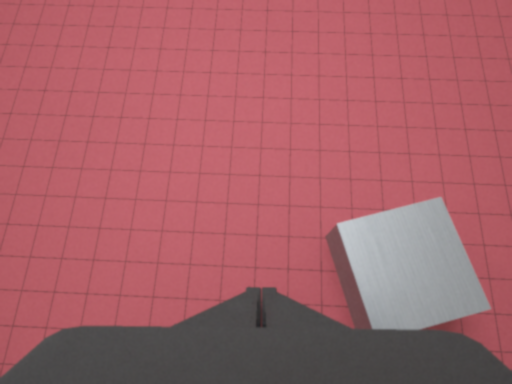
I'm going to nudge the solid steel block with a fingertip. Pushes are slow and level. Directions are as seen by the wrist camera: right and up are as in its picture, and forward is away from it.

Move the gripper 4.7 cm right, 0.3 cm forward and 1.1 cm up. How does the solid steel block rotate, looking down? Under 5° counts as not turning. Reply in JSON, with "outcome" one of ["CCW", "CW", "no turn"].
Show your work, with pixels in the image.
The push goes from (261, 305) to (376, 275).
In the image, it goes mostly right.
The center of mass is at (397, 268).
The push's line passes through the center of mass.
Pushing right, through the center of mass, slides it with almost no turn.
Answer: {"outcome": "no turn"}
